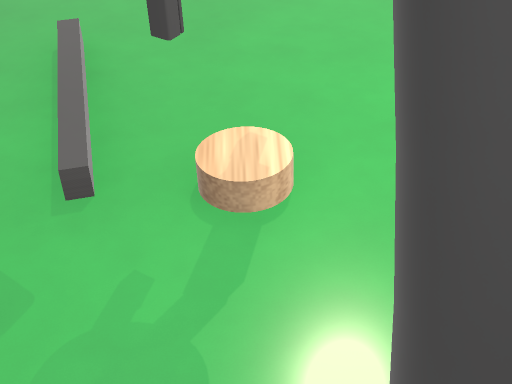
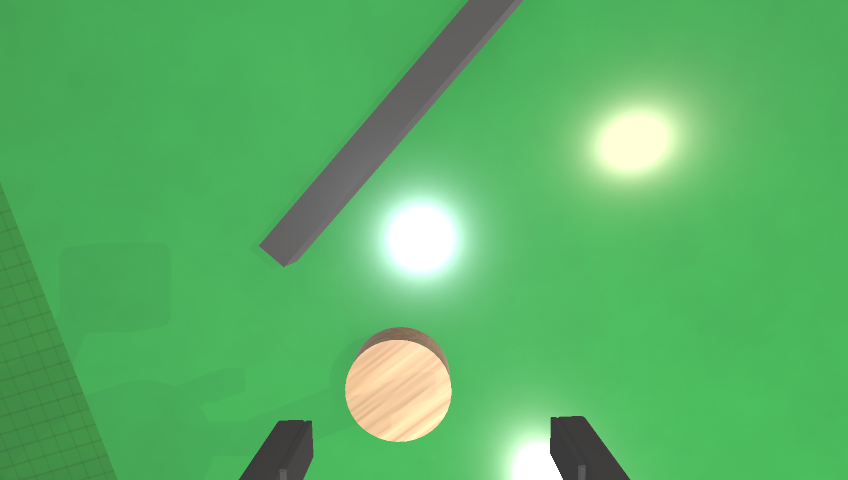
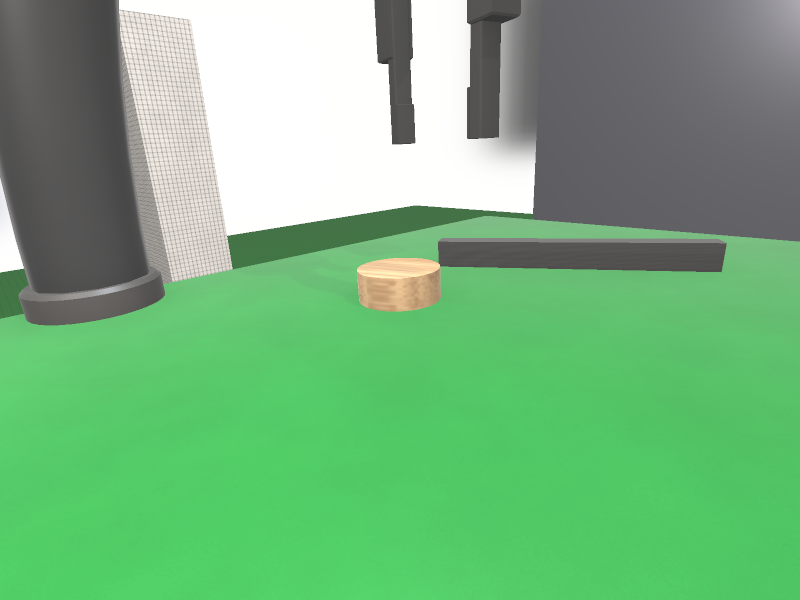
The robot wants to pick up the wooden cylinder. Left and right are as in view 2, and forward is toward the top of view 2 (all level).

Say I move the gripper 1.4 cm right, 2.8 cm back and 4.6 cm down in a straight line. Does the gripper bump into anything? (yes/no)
no
